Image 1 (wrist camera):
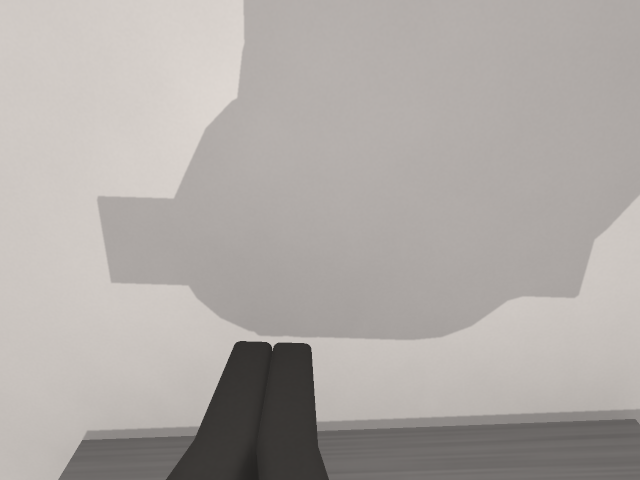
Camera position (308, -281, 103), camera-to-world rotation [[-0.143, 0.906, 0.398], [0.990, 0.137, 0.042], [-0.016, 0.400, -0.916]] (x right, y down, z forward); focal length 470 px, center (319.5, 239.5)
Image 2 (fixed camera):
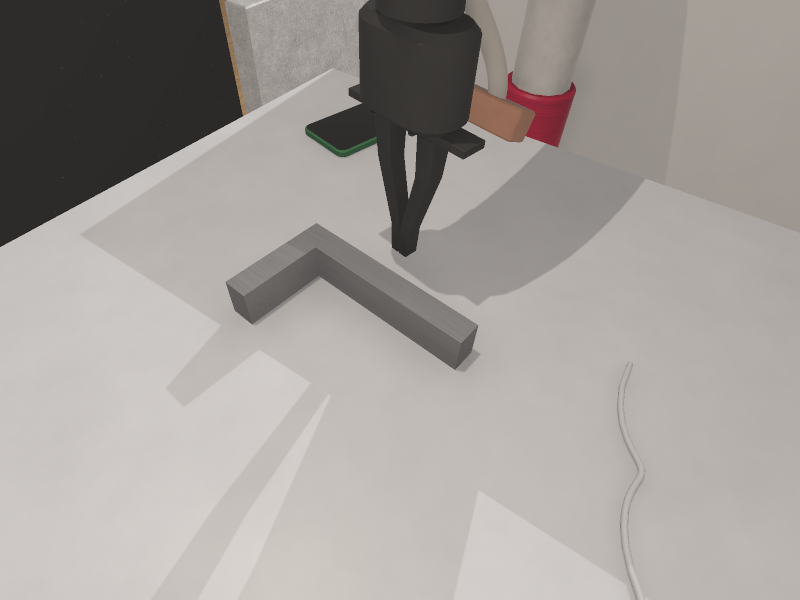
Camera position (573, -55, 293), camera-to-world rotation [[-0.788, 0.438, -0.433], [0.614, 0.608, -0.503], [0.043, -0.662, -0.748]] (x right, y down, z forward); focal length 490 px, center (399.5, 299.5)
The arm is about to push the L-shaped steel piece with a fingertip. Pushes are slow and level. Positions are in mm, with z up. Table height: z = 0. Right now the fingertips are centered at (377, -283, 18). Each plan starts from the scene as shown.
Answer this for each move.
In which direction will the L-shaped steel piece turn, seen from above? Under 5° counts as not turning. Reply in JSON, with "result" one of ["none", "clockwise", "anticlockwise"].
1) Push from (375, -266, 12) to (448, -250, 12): {"result": "clockwise"}
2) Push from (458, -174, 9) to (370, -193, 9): {"result": "anticlockwise"}
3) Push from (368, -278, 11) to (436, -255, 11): {"result": "clockwise"}
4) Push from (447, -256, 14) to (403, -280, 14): {"result": "anticlockwise"}
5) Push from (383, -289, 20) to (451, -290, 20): {"result": "anticlockwise"}
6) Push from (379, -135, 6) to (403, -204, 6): {"result": "none"}
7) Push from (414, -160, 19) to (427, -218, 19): {"result": "none"}
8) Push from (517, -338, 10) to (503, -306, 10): {"result": "anticlockwise"}
